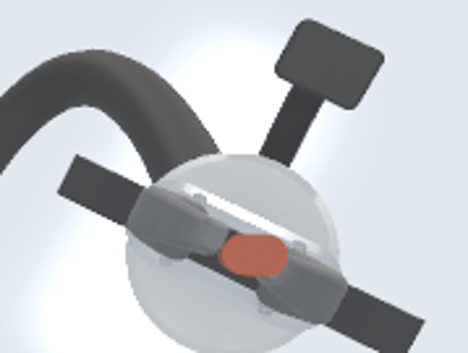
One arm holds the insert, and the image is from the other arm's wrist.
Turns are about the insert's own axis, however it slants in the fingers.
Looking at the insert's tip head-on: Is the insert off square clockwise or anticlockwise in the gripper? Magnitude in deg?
Anticlockwise, 23.5°
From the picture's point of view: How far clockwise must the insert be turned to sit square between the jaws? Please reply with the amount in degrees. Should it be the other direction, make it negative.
23.5
